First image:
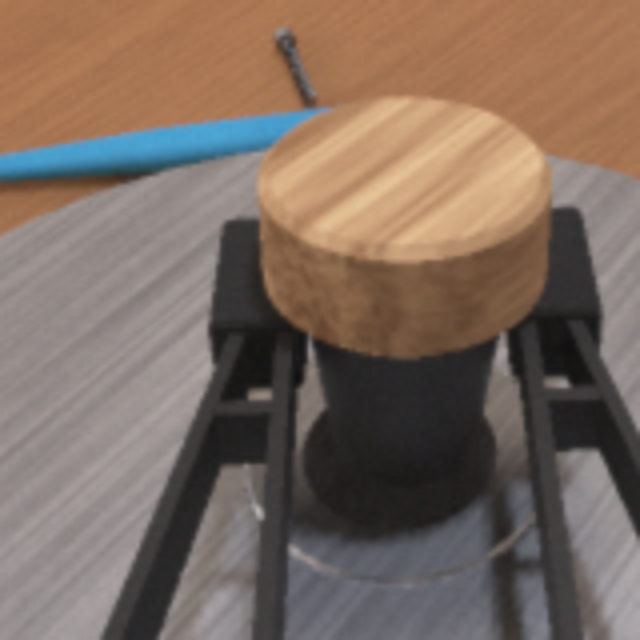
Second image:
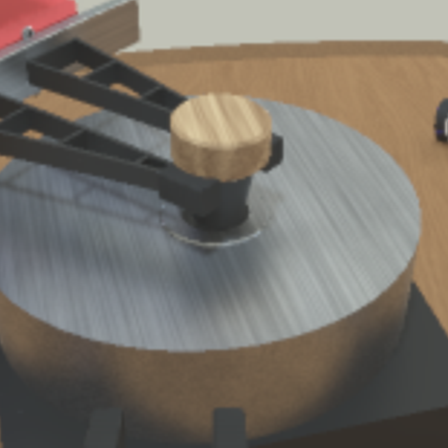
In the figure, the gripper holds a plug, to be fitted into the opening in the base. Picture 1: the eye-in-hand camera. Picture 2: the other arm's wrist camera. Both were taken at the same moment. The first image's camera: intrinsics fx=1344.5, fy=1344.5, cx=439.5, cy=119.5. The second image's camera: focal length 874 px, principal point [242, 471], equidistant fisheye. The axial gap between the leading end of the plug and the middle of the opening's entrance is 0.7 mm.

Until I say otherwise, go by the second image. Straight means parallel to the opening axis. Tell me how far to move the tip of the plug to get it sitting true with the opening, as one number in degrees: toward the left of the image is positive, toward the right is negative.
-2°
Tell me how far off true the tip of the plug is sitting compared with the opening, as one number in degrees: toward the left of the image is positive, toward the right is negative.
2°
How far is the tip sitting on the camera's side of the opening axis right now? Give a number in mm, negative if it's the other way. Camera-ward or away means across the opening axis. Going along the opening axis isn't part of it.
1.5
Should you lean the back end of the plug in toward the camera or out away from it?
away
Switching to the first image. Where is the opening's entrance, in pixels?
[399, 450]
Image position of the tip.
[405, 433]
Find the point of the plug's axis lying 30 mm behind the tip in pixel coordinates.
[405, 188]
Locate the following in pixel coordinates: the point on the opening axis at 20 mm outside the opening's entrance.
[393, 303]
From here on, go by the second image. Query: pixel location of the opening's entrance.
[214, 211]
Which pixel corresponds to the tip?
[217, 212]
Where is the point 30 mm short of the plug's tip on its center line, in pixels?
[221, 125]
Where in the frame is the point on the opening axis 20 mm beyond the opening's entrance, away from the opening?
[214, 152]
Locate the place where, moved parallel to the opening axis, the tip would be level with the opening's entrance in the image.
[217, 214]
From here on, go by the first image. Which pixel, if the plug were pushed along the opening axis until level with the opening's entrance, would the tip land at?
[405, 437]
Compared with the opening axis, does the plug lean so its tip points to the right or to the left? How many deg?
Left, 2°
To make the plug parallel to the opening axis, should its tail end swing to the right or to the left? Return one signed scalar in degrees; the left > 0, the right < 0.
2
